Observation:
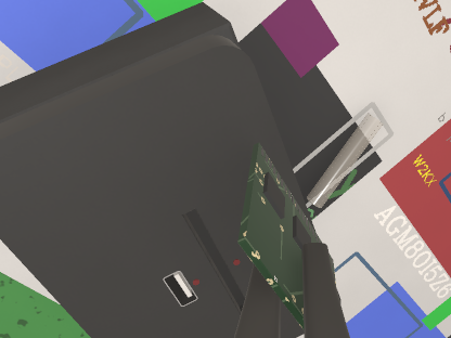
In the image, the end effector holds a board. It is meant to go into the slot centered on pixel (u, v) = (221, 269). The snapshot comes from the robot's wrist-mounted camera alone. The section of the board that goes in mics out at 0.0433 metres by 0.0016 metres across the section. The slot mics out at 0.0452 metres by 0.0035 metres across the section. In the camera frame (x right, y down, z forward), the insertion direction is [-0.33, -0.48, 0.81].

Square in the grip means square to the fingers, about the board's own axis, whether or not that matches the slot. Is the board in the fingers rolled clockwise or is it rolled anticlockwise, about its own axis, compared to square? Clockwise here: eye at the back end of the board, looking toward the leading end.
Anticlockwise
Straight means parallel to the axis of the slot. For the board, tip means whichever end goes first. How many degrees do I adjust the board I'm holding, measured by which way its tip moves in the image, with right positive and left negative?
-19°
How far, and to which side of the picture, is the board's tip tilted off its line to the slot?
19° to the right
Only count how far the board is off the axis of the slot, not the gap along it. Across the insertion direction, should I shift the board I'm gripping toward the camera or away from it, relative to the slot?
I should shift it away from the camera.
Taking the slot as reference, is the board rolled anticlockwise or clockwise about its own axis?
Anticlockwise
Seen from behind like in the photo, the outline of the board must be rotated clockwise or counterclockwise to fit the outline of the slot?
clockwise
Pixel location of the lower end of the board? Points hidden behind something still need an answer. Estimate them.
(296, 206)
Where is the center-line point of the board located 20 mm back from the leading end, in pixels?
(297, 253)
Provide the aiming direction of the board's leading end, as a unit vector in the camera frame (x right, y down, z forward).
[0.00, -0.54, 0.84]
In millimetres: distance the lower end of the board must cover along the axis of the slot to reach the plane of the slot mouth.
8 mm
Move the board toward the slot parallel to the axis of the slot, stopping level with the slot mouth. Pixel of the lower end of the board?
(287, 193)
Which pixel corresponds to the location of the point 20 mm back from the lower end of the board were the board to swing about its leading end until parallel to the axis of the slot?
(325, 247)
